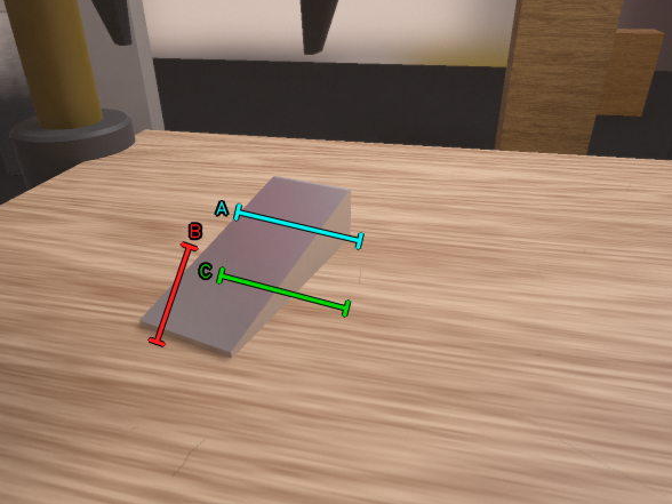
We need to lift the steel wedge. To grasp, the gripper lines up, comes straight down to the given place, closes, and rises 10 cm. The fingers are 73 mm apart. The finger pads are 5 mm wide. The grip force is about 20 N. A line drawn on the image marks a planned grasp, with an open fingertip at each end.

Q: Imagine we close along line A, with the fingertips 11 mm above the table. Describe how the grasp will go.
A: It's held firmly, and lifts cleanly.
